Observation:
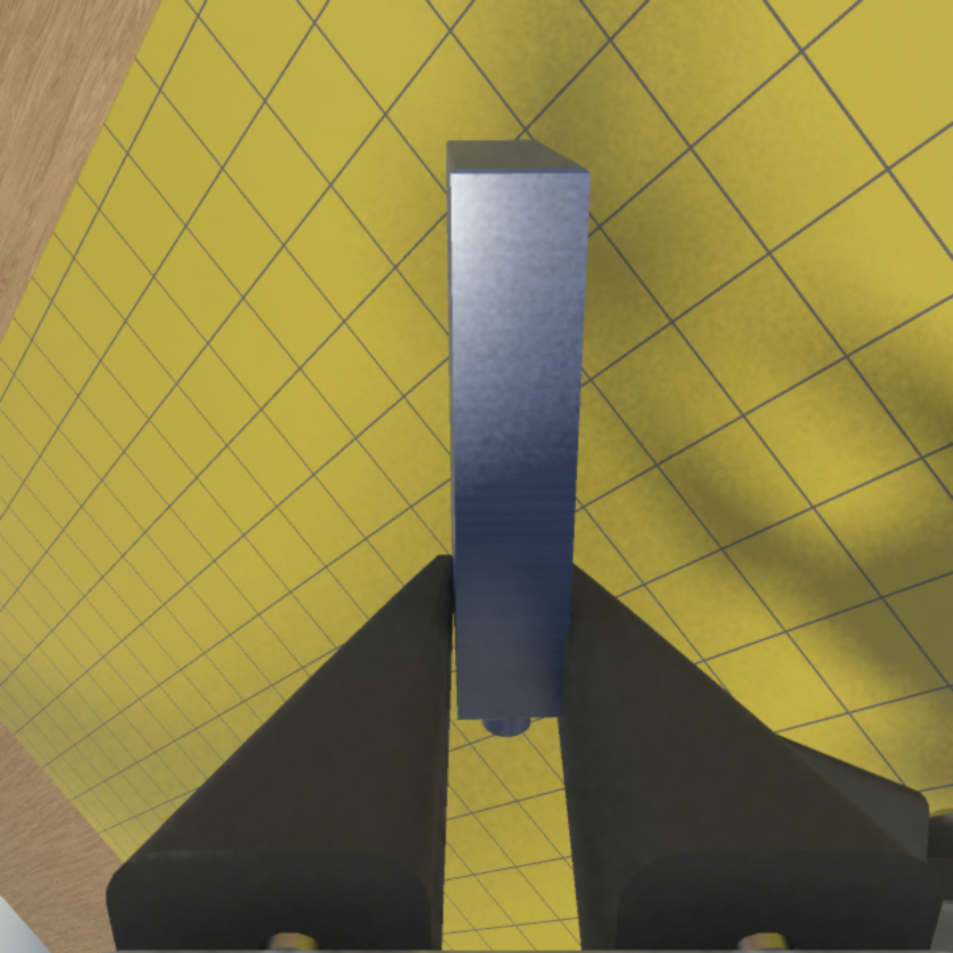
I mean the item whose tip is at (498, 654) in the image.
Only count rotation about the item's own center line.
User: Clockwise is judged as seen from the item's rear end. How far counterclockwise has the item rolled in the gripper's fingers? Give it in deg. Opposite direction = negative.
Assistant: +2
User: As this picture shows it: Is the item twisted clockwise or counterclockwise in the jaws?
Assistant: Counterclockwise
